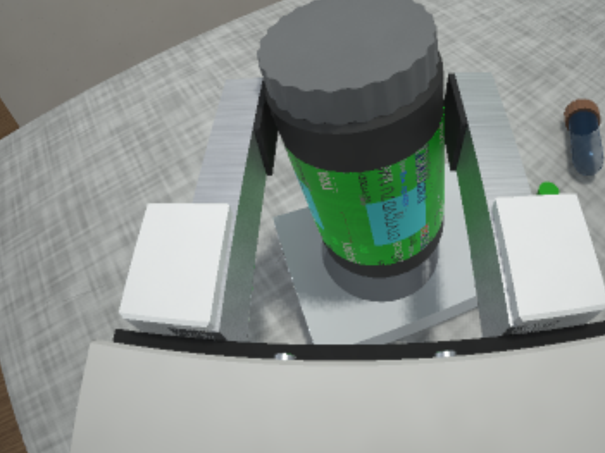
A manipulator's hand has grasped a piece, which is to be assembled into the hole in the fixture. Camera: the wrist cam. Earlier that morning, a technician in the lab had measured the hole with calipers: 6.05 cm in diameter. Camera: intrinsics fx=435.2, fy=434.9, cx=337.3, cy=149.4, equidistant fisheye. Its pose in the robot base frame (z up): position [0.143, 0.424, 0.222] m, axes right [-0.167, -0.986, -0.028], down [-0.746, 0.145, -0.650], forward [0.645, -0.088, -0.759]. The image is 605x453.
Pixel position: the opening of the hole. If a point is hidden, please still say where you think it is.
(380, 246)

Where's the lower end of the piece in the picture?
(382, 224)

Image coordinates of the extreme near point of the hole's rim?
(373, 301)

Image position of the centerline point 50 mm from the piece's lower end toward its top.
(369, 155)

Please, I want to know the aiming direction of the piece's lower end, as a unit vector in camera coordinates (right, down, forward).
[0.18, 0.67, 0.72]

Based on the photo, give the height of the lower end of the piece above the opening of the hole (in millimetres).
18.6 mm

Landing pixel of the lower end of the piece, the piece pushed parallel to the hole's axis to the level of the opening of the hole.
(380, 243)

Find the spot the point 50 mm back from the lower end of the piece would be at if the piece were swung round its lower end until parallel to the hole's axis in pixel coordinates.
(389, 158)

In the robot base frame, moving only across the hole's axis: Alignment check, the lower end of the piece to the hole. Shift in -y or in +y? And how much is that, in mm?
+y, 0.4 mm

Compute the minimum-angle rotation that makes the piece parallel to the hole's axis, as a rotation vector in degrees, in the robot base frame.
[8, -4, 0]

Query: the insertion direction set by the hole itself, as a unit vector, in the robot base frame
[0.00, 0.00, -1.00]

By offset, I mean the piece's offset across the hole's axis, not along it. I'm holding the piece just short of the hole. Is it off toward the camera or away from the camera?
It's off away from the camera.

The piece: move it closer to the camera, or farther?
Closer

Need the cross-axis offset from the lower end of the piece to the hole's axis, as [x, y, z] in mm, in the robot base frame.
[-2.1, 0.4, 0.0]

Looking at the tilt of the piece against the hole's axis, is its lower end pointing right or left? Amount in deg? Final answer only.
Right, 9°

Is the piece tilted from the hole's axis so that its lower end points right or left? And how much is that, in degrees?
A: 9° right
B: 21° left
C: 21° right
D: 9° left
A

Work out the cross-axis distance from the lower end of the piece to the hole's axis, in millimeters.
2.2 mm
